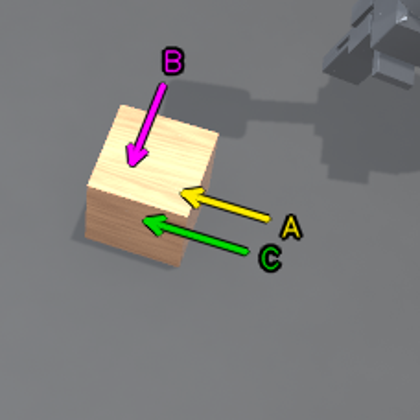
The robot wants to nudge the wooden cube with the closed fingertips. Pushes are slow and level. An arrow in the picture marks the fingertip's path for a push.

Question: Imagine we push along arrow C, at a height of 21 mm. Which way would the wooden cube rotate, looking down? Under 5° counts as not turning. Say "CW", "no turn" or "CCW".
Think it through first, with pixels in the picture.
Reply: The push goes from [245, 251] to [147, 221].
In the picture, it goes mostly left.
The center of mass is at [150, 186]. Projected to the push's height, it's at [149, 192].
The push's line passes below the center of mass.
Pushing left, below the center of mass, turns it clockwise.
Answer: CW
